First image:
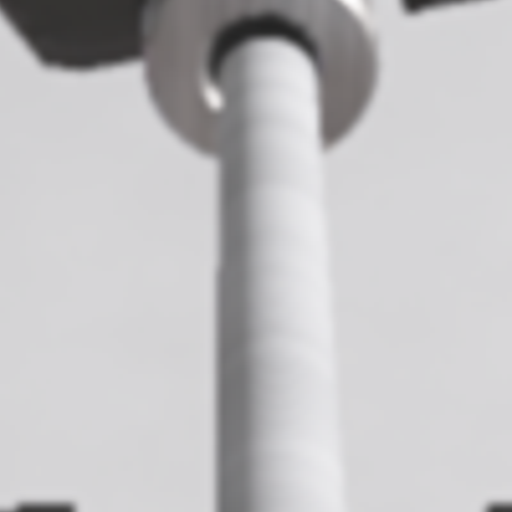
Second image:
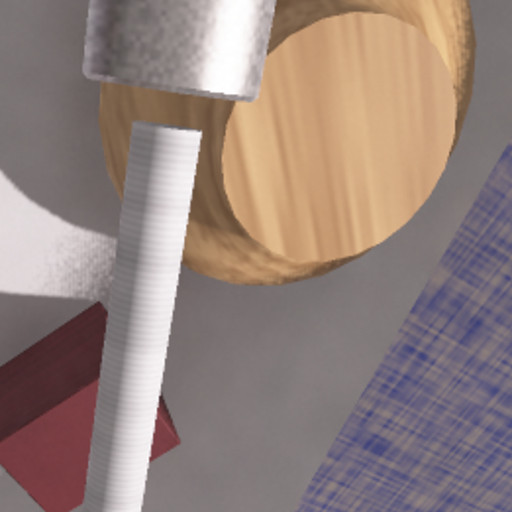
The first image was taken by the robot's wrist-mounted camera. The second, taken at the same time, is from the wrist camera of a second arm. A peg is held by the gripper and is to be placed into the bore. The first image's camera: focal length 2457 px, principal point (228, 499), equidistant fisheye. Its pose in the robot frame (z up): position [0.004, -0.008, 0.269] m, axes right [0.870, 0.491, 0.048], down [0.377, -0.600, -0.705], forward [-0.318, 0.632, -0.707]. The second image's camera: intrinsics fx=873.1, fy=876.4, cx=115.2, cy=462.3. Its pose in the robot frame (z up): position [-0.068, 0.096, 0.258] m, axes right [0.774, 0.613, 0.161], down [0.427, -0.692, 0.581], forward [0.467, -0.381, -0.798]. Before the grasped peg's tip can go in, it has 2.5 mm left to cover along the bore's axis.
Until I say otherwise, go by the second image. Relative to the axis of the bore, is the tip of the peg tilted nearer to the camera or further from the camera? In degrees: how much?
0°
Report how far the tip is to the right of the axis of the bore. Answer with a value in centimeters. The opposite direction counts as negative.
0.02
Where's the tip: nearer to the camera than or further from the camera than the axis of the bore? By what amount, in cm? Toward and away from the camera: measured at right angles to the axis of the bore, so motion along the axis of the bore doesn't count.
nearer, 0.01 cm
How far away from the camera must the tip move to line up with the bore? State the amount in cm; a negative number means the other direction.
0.01
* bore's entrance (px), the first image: (261, 67)
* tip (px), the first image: (266, 84)
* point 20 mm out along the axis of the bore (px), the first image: (266, 240)
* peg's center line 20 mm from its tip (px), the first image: (271, 262)
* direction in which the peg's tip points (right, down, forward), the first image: [0.00, -0.57, 0.82]
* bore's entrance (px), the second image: (169, 90)
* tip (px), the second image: (167, 126)
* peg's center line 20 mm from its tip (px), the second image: (131, 376)
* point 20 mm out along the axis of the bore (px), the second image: (132, 347)
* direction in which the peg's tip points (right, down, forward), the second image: [0.13, -0.90, -0.41]
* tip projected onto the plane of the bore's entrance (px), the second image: (172, 90)
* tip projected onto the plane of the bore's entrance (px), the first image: (265, 65)
